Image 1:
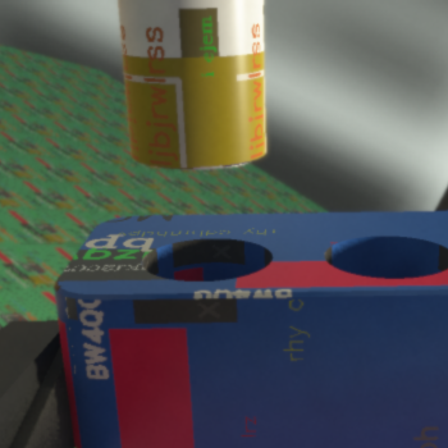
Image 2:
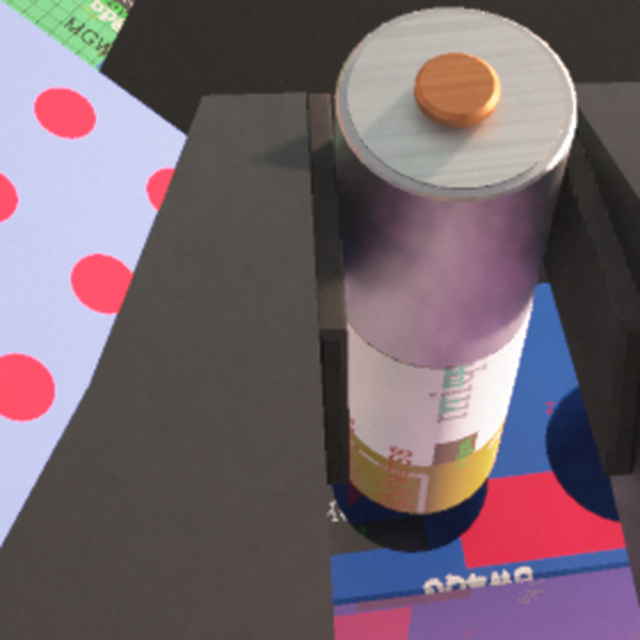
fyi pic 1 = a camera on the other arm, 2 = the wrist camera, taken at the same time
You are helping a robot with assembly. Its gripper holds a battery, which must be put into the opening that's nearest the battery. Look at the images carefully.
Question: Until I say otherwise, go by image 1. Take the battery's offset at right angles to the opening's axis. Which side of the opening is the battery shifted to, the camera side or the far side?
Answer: The camera side, 1.0 mm.
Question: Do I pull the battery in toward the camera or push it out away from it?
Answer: Push it out away from the camera, 1.0 mm.
